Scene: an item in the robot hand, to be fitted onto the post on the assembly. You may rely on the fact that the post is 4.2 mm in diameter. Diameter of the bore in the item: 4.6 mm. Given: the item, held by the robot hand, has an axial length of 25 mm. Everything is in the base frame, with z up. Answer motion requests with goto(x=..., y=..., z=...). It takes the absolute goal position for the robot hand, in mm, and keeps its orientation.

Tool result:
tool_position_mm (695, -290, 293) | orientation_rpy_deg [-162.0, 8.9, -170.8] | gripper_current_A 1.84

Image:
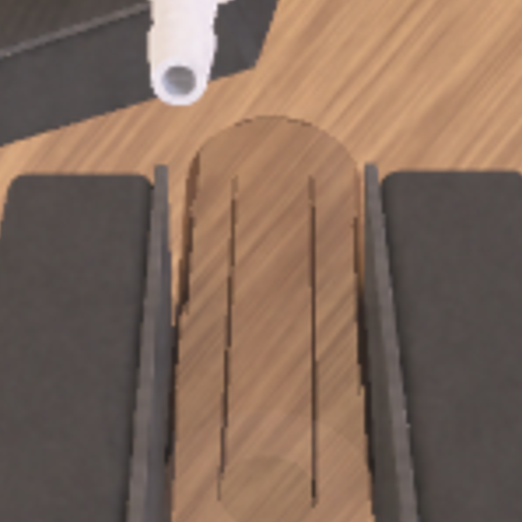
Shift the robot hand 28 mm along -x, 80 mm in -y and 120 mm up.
goto(x=667, y=-370, z=413)
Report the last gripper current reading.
1.84 A
